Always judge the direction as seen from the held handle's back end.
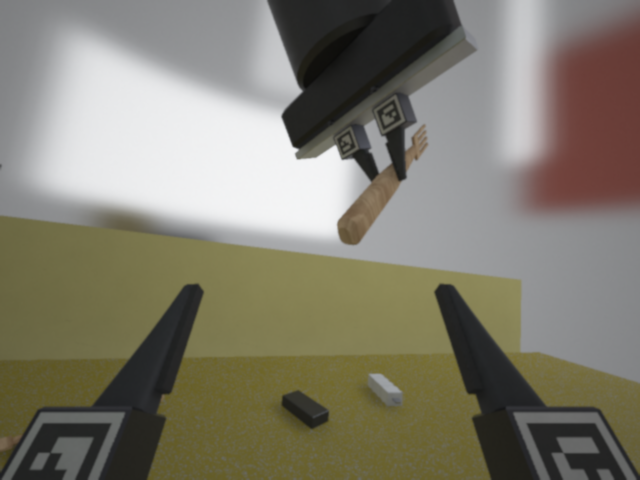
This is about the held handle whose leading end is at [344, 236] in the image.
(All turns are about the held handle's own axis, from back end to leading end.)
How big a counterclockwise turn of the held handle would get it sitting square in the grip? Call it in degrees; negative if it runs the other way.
-17
